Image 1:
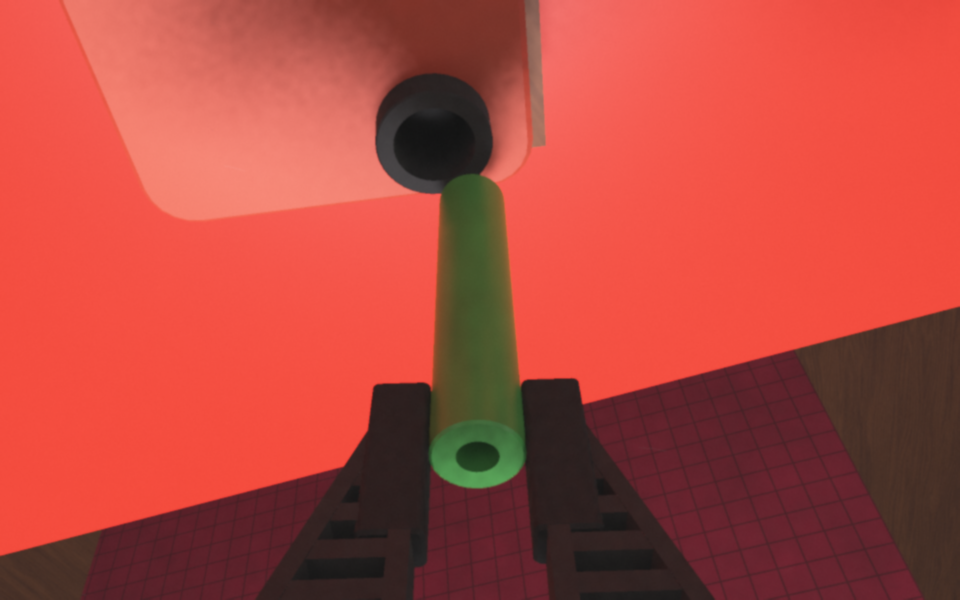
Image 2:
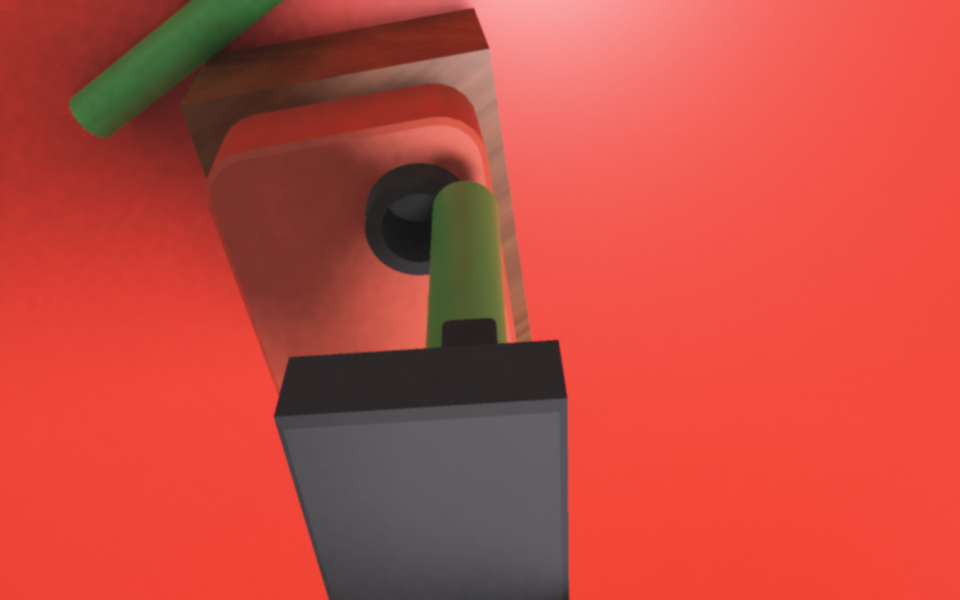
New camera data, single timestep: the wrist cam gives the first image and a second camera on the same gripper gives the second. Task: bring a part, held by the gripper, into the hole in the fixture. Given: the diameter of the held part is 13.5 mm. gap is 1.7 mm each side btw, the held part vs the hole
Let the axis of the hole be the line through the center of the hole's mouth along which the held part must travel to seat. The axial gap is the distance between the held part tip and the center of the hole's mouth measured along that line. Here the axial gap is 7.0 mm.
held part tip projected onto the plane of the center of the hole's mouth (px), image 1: [469, 184]
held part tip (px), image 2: [465, 209]

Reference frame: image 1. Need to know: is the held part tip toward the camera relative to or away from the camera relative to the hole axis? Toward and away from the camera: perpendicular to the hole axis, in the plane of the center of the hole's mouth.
away
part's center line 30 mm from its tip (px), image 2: [466, 294]
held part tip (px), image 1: [472, 203]
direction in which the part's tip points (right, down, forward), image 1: [-0.02, -0.59, 0.81]

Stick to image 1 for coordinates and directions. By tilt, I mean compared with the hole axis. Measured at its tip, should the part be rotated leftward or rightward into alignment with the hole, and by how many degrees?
Leftward, 3°

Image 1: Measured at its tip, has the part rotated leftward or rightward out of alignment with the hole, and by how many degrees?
Rightward, 3°
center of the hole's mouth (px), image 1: [434, 145]
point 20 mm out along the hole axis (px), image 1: [438, 200]

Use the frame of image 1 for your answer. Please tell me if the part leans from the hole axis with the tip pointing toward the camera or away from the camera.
away

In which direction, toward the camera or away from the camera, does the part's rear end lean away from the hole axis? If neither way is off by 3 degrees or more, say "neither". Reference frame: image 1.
toward
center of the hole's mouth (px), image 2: [420, 228]

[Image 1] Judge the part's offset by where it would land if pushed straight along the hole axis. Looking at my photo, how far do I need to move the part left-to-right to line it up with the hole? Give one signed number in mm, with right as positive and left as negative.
-6 mm
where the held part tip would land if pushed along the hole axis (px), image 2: [462, 195]
